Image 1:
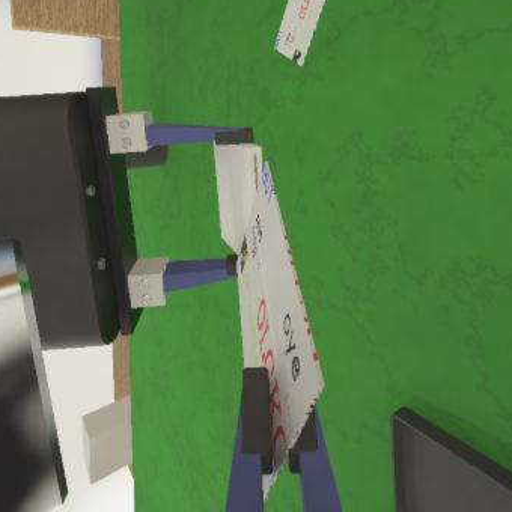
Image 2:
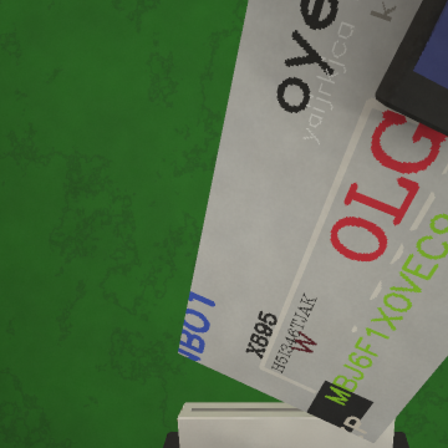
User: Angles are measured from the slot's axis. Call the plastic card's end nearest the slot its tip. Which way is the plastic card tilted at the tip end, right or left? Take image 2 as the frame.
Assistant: Left
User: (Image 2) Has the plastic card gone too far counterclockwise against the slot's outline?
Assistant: No
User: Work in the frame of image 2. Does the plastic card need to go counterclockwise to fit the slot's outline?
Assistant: Yes
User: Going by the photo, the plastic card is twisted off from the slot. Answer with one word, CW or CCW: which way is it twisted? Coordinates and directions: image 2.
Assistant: CW
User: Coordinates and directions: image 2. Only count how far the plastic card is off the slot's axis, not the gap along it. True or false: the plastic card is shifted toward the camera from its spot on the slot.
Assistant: True
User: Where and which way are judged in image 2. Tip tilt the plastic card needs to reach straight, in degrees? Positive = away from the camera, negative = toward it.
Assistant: -19°
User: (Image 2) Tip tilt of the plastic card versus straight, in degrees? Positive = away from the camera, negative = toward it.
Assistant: +19°
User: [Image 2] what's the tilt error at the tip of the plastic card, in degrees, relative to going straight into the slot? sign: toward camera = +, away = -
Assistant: -19°
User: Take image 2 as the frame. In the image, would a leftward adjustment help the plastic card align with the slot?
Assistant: No
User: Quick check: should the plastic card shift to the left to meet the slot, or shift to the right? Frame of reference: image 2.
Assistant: It should shift to the right.
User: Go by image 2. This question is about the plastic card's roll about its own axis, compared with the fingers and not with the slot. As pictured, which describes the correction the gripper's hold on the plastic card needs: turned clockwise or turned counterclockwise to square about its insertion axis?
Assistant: It needs to be turned counterclockwise.
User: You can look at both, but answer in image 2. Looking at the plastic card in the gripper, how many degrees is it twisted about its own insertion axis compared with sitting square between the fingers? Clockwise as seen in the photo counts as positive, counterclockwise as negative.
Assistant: 16°
